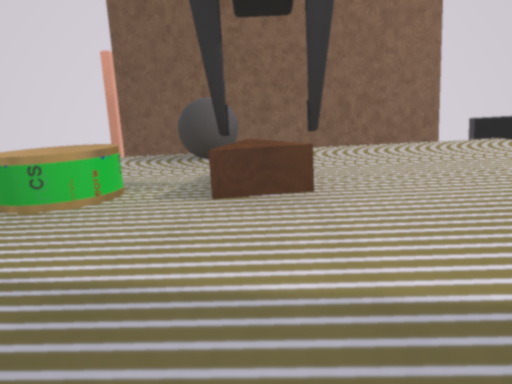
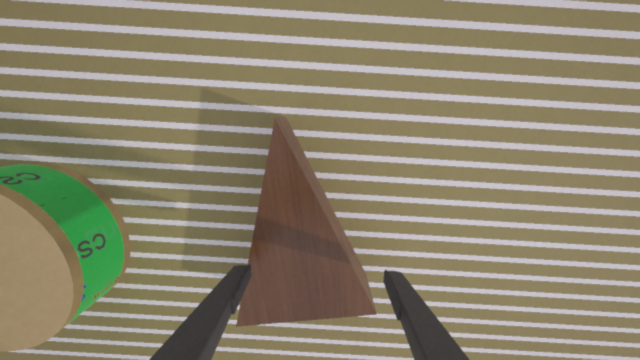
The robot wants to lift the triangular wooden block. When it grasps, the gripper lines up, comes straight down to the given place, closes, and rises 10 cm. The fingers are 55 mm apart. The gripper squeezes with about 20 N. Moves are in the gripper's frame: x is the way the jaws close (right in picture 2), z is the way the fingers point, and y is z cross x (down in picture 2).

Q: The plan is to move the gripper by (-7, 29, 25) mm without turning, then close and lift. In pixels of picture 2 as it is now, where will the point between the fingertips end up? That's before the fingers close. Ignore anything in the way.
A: (303, 292)

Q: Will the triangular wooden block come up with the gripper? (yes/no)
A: no
